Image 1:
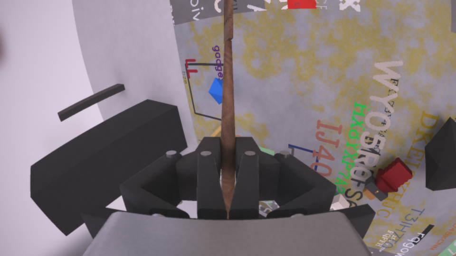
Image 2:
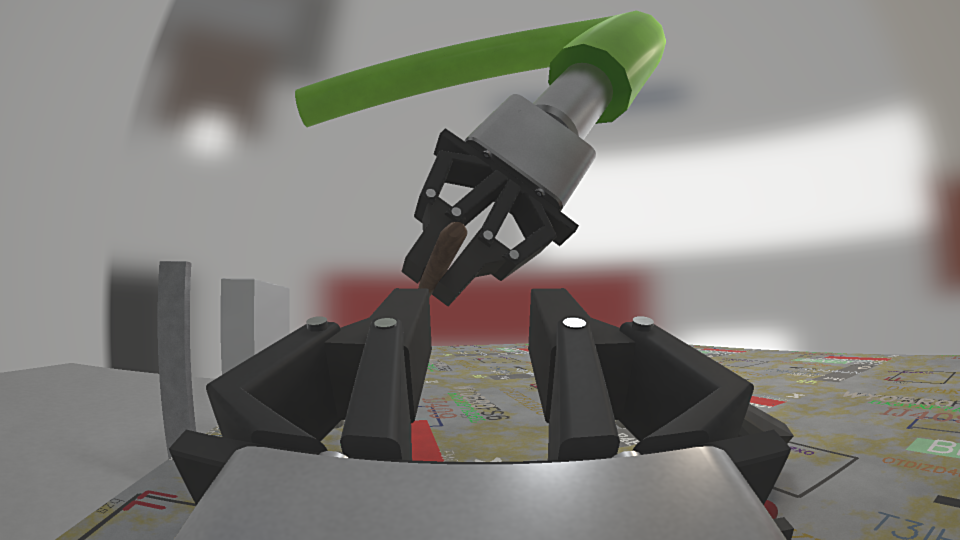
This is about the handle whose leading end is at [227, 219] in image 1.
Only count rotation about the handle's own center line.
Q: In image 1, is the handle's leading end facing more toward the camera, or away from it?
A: Away
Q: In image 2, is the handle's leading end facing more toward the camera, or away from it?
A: Toward
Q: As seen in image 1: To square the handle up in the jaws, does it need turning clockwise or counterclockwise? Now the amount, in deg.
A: 8.9 degrees clockwise
